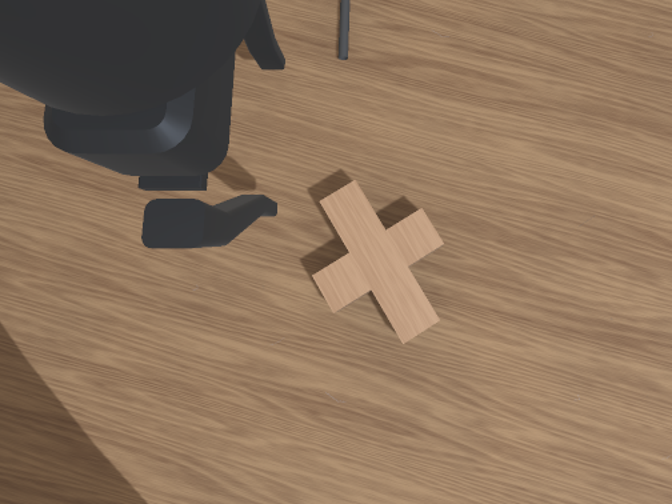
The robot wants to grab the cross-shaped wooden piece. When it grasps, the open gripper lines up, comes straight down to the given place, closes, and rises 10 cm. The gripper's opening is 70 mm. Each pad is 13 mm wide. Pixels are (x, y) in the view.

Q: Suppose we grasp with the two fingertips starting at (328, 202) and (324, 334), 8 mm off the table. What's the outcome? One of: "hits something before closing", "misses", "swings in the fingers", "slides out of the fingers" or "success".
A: hits something before closing
